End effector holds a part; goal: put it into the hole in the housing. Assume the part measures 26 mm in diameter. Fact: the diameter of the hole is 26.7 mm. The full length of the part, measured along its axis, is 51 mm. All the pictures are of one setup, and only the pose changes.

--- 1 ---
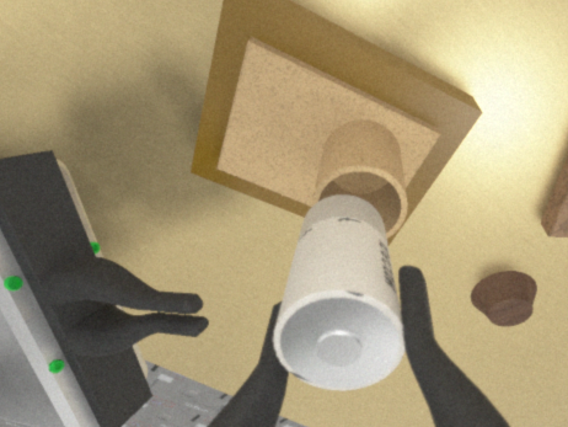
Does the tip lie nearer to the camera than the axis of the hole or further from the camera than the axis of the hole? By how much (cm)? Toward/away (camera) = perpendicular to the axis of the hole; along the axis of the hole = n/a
further, 0.38 cm

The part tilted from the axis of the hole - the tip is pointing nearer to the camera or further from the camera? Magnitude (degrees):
further, 12°

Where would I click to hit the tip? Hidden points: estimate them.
(342, 233)

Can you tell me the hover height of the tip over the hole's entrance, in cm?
0.87 cm

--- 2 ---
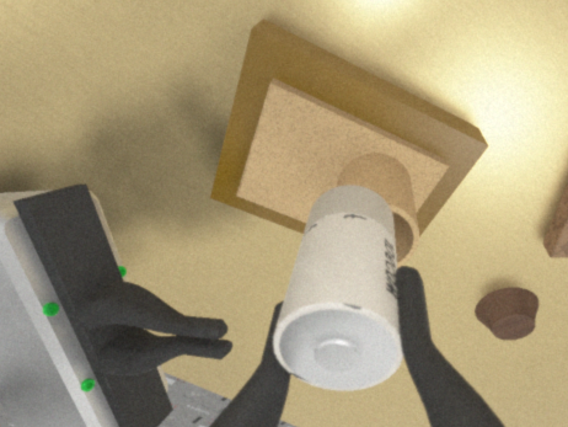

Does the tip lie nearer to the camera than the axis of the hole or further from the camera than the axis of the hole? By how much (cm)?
nearer, 1.31 cm

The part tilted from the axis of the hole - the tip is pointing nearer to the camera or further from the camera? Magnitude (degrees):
further, 5°

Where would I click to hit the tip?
(350, 223)

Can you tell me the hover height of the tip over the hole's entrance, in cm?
0.86 cm

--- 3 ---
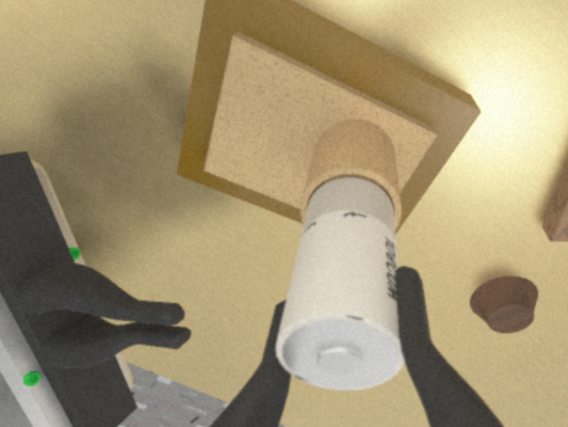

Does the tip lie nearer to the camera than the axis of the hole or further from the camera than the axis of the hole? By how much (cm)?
0.00 cm

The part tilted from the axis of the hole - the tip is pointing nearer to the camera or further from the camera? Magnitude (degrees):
0°

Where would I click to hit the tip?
(350, 215)

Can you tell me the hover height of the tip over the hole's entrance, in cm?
0.11 cm

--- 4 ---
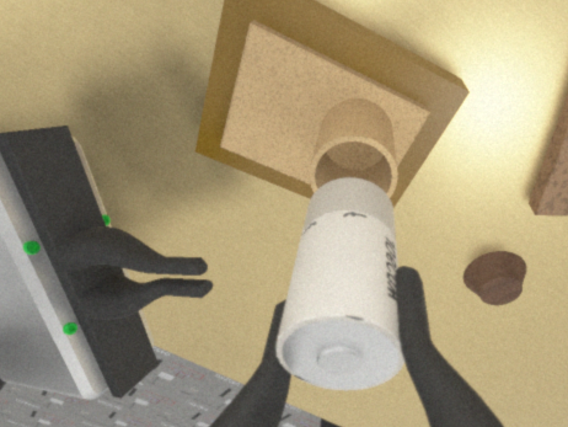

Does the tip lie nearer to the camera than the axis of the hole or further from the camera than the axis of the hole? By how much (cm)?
nearer, 0.01 cm

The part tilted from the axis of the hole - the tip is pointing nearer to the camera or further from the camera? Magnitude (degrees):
0°

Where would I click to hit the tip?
(350, 215)

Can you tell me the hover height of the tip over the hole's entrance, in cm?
2.27 cm

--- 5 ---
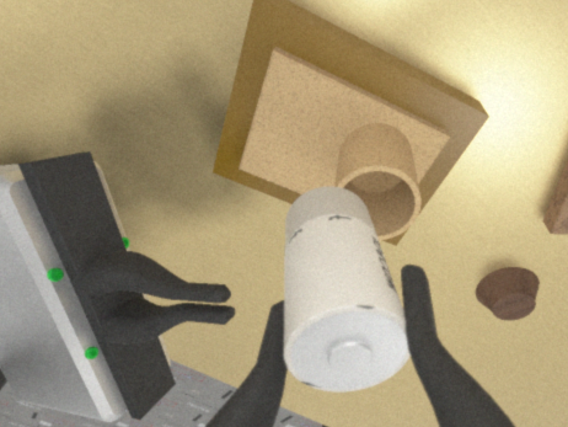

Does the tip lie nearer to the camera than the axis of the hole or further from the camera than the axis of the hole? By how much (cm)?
nearer, 0.39 cm

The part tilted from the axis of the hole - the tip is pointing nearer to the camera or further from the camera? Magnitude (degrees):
further, 5°

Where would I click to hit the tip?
(327, 224)

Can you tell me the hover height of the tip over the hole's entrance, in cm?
1.79 cm

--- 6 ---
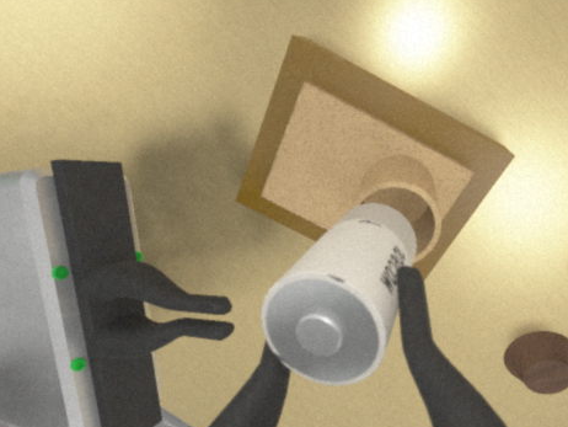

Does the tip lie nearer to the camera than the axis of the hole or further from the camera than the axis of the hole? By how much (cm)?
further, 0.21 cm

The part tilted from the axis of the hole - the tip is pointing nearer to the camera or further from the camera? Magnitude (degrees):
further, 4°

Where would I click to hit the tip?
(374, 243)

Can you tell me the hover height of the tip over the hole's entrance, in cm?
1.05 cm

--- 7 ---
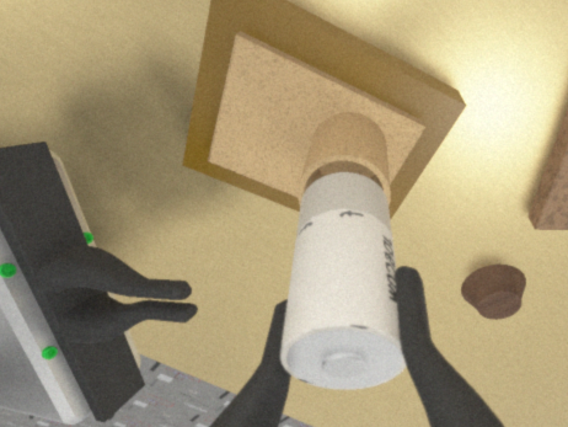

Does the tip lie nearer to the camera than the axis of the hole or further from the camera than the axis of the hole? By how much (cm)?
nearer, 0.43 cm

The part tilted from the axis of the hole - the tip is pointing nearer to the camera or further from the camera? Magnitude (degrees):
nearer, 4°

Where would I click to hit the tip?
(344, 209)

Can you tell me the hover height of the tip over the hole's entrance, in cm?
1.30 cm

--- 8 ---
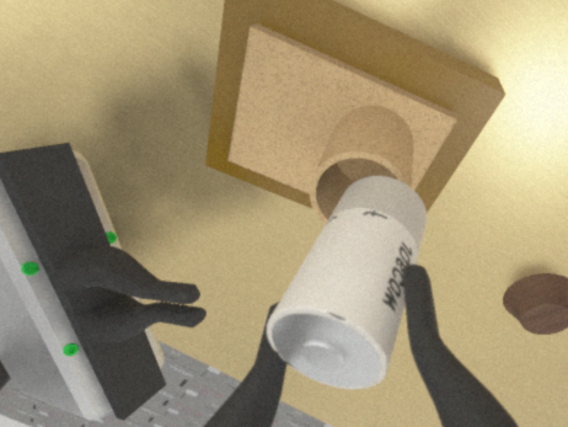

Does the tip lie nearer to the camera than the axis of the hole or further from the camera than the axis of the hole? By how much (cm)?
further, 0.14 cm

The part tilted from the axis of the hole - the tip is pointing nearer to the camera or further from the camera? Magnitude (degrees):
nearer, 2°

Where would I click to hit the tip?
(382, 214)

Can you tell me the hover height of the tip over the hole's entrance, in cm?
0.38 cm
